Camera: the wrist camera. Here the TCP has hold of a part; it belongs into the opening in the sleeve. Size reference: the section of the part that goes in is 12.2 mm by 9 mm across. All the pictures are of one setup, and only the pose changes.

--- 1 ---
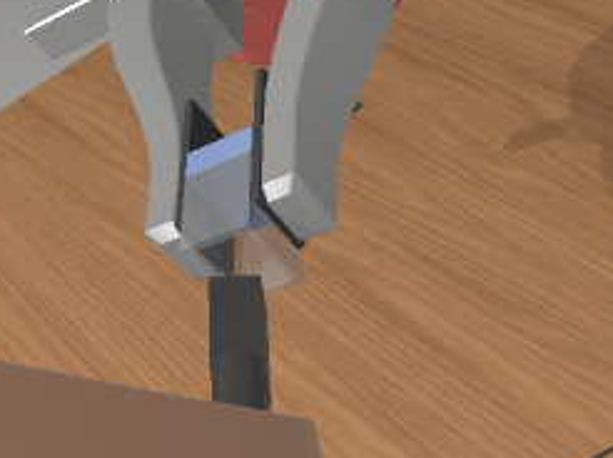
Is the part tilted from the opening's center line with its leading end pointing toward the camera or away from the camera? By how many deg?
toward, 6°

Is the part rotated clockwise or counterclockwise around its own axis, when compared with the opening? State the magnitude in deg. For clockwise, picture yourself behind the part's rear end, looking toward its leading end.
clockwise, 29°

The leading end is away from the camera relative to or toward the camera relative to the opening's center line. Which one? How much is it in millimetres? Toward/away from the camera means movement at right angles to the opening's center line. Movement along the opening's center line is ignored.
0.0 mm

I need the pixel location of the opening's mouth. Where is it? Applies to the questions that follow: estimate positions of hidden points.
(242, 267)

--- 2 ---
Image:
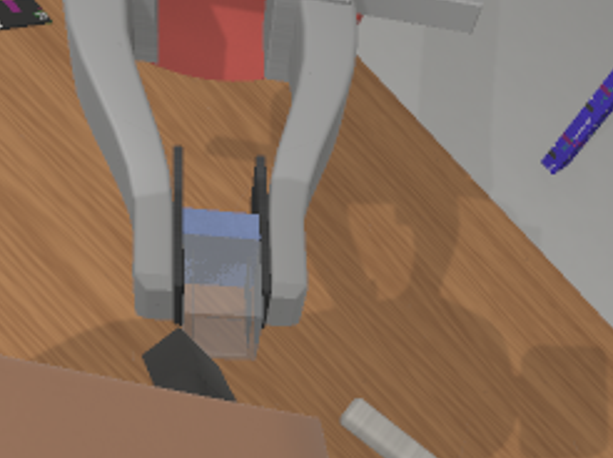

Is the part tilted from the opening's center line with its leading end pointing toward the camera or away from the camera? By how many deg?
away, 30°

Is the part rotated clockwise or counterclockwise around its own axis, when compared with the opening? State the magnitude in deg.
counterclockwise, 36°

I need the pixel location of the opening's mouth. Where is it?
(221, 337)

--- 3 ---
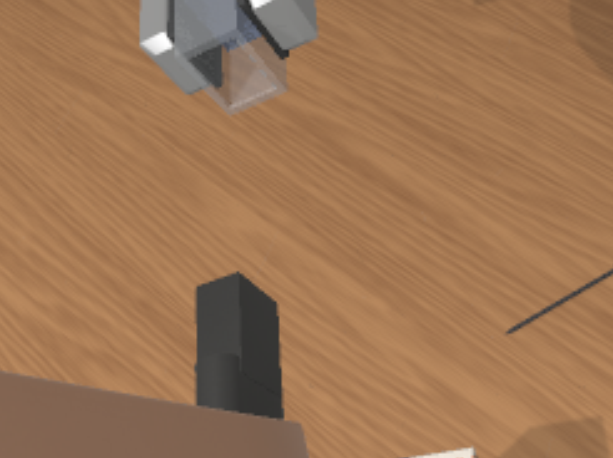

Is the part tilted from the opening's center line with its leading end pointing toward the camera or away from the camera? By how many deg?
0°

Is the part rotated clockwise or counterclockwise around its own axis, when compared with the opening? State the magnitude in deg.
0°

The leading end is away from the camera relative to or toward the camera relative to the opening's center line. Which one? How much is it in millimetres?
toward, 0.2 mm

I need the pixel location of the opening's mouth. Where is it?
(232, 74)

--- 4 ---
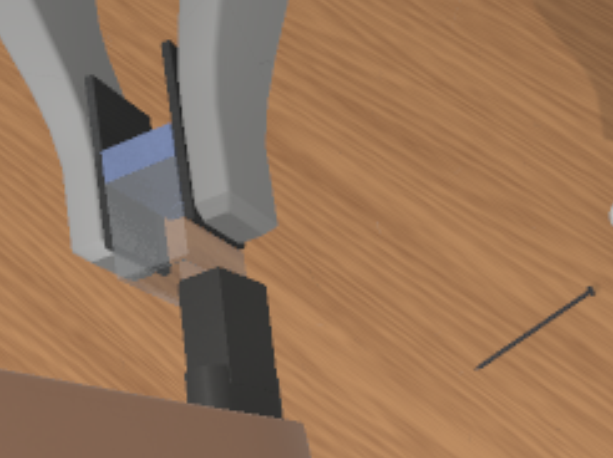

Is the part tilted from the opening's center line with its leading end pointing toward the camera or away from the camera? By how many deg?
toward, 3°

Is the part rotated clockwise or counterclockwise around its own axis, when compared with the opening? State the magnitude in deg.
counterclockwise, 7°

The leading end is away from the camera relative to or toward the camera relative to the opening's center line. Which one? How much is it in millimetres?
toward, 5.4 mm

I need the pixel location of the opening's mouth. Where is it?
(185, 283)

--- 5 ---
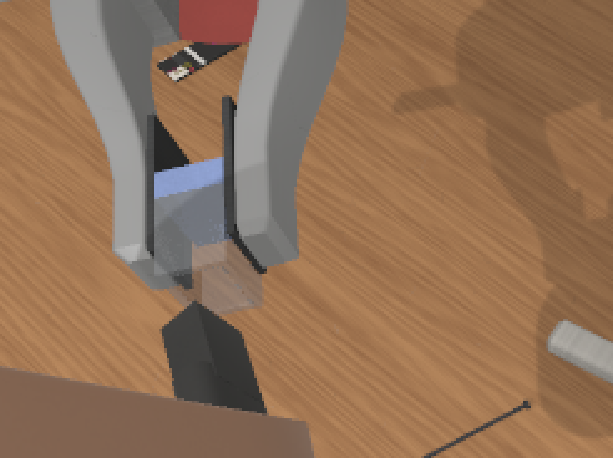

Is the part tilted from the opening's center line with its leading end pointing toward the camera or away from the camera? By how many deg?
away, 18°

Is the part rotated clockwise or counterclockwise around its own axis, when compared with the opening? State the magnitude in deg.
counterclockwise, 16°

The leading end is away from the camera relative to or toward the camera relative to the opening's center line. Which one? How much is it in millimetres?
toward, 3.8 mm

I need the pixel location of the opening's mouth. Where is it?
(210, 291)

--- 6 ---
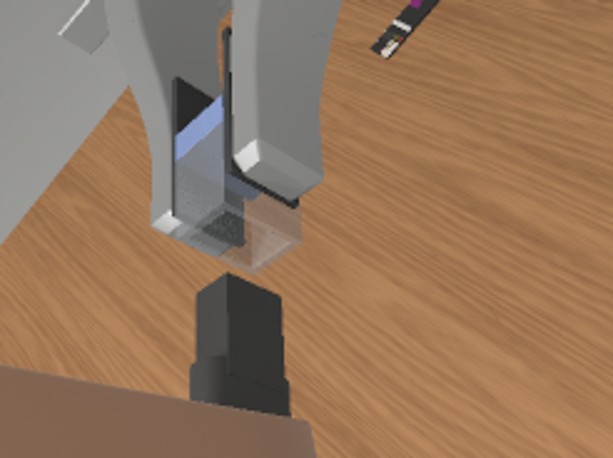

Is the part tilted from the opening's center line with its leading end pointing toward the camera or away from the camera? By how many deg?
0°

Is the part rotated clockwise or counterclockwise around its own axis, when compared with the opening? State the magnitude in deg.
0°

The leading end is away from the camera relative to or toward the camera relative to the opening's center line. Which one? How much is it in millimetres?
toward, 0.1 mm

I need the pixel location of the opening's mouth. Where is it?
(240, 241)

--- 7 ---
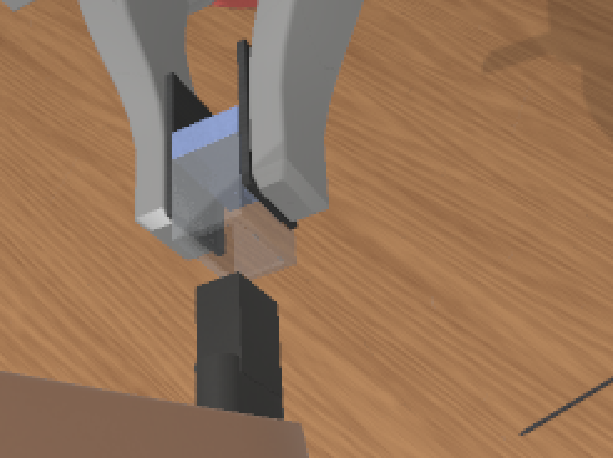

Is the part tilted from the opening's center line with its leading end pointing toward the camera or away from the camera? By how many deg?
0°

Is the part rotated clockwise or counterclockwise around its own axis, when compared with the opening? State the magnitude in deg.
0°

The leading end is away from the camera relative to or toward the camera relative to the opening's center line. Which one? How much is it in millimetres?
0.0 mm

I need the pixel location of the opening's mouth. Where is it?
(236, 252)
